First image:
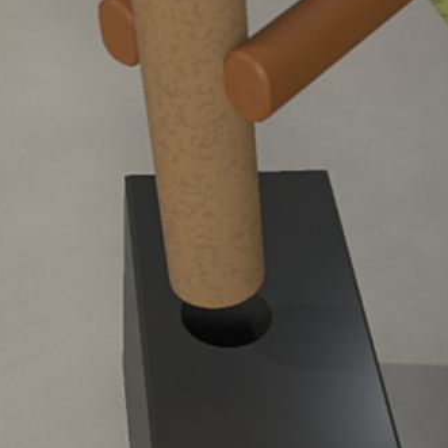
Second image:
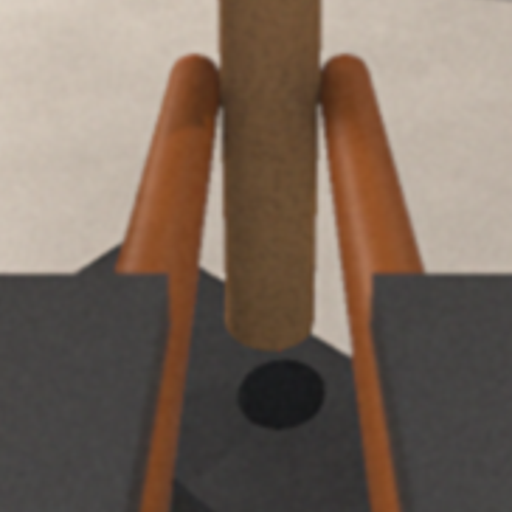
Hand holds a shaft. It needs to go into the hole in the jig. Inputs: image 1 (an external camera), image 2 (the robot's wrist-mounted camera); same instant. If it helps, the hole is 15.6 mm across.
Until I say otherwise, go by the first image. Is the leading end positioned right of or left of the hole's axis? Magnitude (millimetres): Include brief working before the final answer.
Leading end at (217, 277), hole at (226, 314)
Gap along the axis ≈ 12.2 mm
Pushed straight in, it lands at (213, 330)
Its miss has a component of 11.5 px left
Scale that way ≈ 5.94 px/mm
Offset = 11.5 / 5.94 = 1.9 mm
So: 1.9 mm left
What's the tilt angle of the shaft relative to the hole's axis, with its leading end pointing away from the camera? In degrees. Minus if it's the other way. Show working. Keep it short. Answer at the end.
Leading end at (217, 277)
30 mm back along its center line: (202, 128)
If it were straight, that would be at (229, 127)
The difference has a component of 1.5 px toward the camera
At about 4.21 px/mm, that's 1.5 / 4.21 = 0.4 mm
Its rear end leans asin(0.4 / 30) = 1° that way, so its leading end points away from the camera
So: 1
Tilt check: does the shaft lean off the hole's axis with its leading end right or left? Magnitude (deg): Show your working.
Leading end at (217, 277)
30 mm back along its center line: (202, 128)
If it were straight, that would be at (229, 127)
The difference has a component of 26.8 px left
At about 6.9 px/mm, that's 26.8 / 6.9 = 3.9 mm
Its rear end leans asin(3.9 / 30) = 7° that way, so its leading end points right
So: 7° right
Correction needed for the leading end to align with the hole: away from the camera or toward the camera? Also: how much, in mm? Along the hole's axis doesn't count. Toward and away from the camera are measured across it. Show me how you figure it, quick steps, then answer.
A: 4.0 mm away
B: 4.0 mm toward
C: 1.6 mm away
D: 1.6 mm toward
The first image: leading end at (217, 277), hole at (226, 314)
The second image: leading end at (270, 323), hole at (281, 392)
Let g be the gap along the axis, d the offset away from the first image's camera, and s the offset to the right in the first image
s ≈ -1.9 mm
In the first image it looks 5.8 mm out along the axis: 0.71 g + 0.71 d = 5.8
In the second image it looks 11.4 mm out along the axis: 0.67 g - 0.63 d - 0.39 s = 11.4
Solving: g = 12.2 mm, d = -4.0 mm
So: A
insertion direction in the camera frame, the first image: [-0.06, 0.71, 0.71]
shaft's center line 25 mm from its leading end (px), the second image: (270, 198)
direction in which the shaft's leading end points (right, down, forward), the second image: [0.00, 0.92, 0.40]
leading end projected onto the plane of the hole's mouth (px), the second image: (276, 374)
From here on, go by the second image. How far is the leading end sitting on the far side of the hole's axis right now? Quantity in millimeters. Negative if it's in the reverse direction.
4.4
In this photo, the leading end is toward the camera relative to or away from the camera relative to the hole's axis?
away
